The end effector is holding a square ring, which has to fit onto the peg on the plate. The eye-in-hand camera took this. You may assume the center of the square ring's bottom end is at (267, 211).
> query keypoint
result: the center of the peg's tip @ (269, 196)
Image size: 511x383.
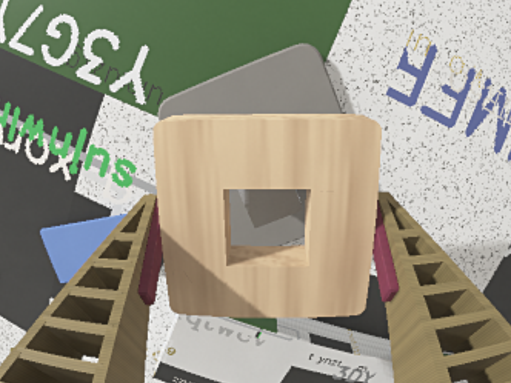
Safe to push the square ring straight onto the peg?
No. Twist the square ring 22 degrees counterclockwise, as seen from its tail end. Then push it straight on.
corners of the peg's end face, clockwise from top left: (234, 182), (284, 162), (303, 210), (254, 228)
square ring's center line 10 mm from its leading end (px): (267, 227)
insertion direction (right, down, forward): [0.00, -0.16, 0.99]
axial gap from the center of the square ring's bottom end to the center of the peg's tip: 11.4 mm
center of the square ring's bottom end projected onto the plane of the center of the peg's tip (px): (266, 198)
